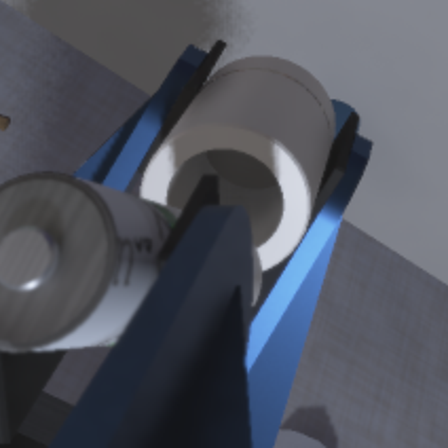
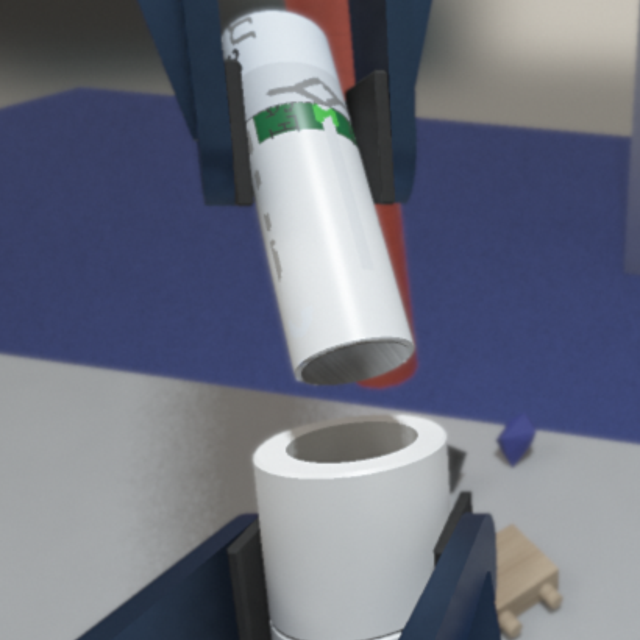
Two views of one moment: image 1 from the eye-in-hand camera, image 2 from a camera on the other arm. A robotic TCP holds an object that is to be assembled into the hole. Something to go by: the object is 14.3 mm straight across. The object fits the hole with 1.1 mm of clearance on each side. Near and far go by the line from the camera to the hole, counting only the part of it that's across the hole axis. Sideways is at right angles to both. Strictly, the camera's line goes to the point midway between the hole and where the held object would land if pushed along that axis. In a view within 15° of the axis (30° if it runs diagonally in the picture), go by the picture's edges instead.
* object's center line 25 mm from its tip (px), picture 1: (139, 271)
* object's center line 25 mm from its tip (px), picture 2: (313, 194)
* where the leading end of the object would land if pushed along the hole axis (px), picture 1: (228, 234)
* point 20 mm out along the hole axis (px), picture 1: (186, 282)
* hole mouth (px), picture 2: (353, 440)
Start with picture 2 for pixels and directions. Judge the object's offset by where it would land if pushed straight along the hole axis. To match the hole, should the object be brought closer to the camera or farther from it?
Farther
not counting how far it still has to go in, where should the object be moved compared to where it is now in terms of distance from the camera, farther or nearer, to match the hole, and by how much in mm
farther, 5 mm
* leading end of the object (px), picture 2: (357, 364)
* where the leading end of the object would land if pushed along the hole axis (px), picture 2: (363, 451)
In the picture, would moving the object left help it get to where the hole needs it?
Yes
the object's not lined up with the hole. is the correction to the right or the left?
to the left
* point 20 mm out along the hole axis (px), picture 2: (342, 290)
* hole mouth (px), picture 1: (225, 202)
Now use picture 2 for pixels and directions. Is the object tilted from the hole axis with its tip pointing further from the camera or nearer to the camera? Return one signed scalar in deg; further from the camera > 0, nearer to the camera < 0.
-33
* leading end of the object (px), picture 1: (208, 279)
